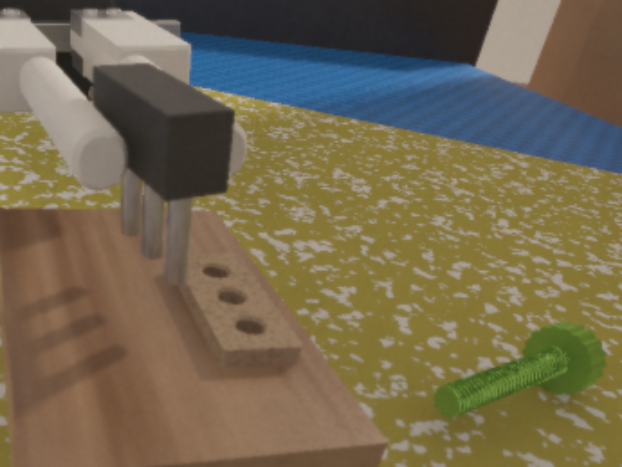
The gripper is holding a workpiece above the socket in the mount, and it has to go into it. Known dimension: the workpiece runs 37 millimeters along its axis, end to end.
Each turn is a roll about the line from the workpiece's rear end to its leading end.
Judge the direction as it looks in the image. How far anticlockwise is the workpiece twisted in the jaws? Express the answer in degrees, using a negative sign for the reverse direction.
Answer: 6
